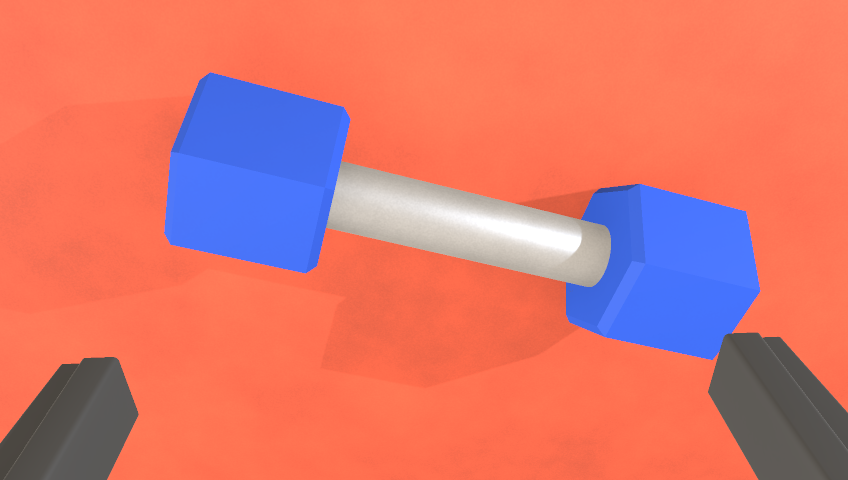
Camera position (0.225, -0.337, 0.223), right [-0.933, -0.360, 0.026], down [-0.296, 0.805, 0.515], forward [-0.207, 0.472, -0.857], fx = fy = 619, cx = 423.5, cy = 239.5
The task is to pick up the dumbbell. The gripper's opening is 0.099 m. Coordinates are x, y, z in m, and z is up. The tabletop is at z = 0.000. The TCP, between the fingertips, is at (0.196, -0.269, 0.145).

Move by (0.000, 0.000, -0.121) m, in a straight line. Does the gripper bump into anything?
Yes.
